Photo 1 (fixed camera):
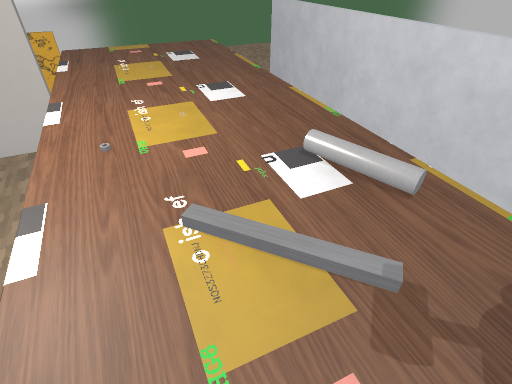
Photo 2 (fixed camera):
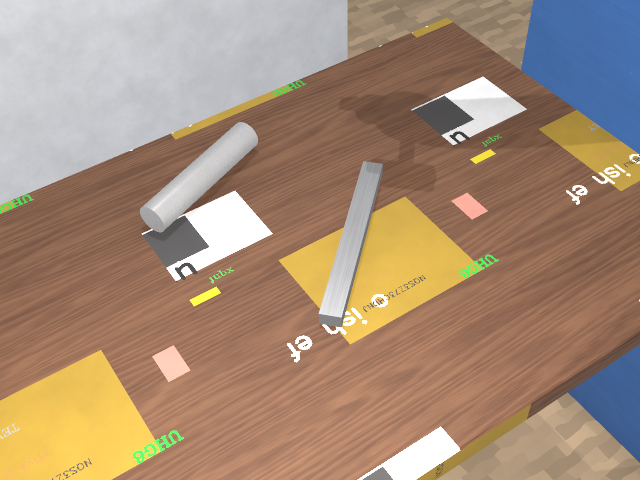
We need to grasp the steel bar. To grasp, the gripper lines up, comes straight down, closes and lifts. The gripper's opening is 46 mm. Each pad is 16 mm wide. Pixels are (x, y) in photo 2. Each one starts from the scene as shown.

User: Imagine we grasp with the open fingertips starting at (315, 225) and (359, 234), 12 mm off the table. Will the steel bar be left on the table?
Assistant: Yes.

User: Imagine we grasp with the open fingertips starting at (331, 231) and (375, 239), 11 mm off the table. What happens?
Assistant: It's held firmly, and lifts cleanly.

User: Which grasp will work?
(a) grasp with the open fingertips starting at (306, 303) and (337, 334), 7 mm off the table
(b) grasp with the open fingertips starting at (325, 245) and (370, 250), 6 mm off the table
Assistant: (b)

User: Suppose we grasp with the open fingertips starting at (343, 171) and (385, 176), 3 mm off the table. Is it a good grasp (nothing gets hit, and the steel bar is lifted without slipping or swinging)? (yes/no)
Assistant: no

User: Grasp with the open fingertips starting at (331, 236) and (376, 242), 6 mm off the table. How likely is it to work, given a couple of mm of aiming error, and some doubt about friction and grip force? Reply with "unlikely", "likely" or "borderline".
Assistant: likely
